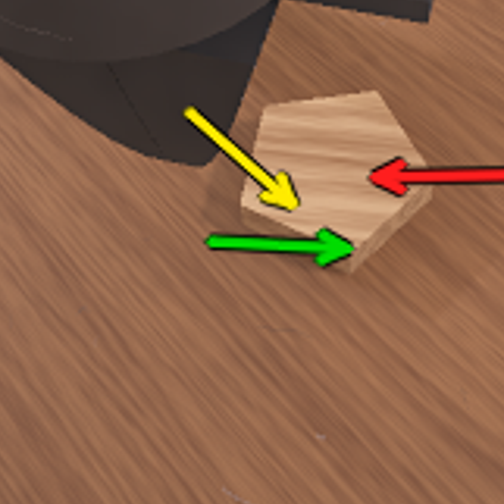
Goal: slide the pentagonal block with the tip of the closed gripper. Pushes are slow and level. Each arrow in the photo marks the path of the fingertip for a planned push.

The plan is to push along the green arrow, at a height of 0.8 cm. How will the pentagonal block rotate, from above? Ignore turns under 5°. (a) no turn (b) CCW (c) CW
b
